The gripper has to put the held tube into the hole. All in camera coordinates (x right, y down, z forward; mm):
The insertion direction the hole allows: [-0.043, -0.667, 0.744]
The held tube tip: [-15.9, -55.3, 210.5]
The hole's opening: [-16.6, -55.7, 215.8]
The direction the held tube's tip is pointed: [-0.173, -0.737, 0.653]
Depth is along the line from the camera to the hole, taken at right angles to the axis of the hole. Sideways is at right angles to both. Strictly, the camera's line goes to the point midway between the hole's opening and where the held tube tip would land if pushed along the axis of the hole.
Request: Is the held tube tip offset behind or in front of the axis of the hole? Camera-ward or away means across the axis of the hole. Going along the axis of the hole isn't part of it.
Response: In front
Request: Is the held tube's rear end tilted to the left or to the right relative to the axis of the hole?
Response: Right
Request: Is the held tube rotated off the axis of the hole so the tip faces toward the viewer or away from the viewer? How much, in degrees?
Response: Toward, 5.9 degrees
